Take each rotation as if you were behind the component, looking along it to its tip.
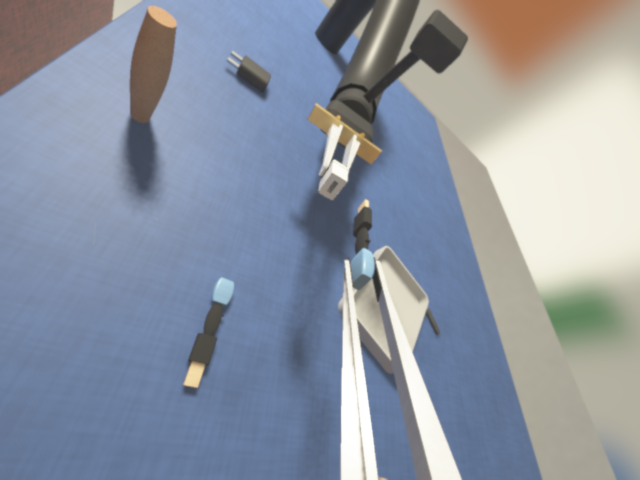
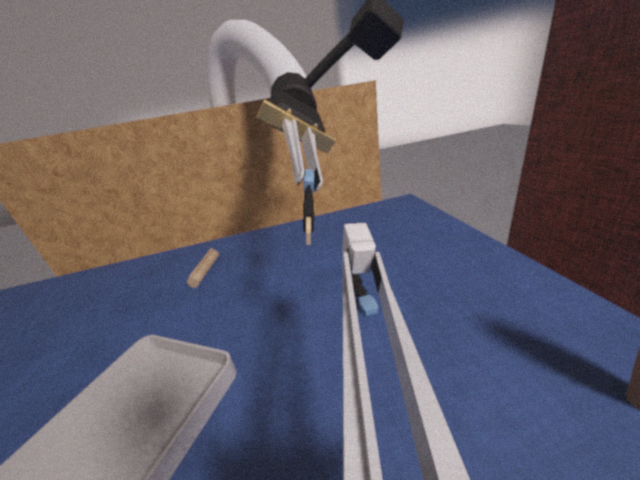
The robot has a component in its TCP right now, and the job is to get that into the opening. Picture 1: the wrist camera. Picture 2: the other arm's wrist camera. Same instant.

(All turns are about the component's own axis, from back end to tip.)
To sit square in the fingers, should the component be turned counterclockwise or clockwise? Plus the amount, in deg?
29° counterclockwise
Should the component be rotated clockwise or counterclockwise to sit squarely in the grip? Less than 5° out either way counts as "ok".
Counterclockwise
